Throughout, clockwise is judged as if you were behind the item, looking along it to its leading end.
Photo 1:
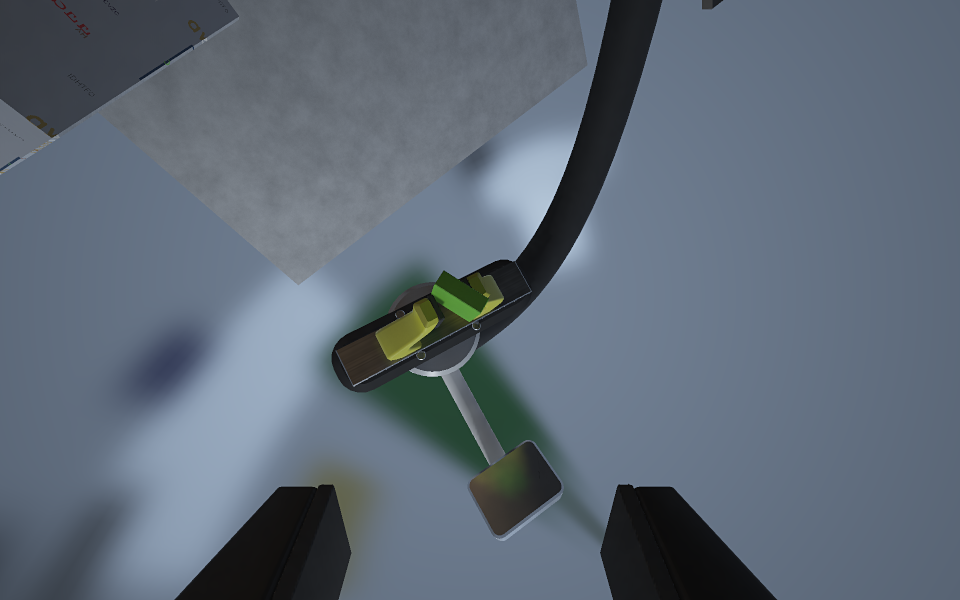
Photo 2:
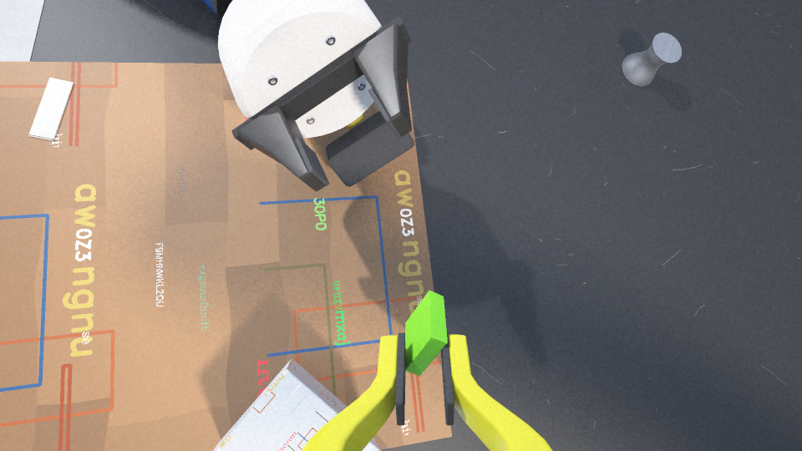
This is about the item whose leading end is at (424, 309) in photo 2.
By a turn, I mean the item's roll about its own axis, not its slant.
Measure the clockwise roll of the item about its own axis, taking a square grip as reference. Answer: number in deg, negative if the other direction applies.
30
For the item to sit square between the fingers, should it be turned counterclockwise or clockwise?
counterclockwise
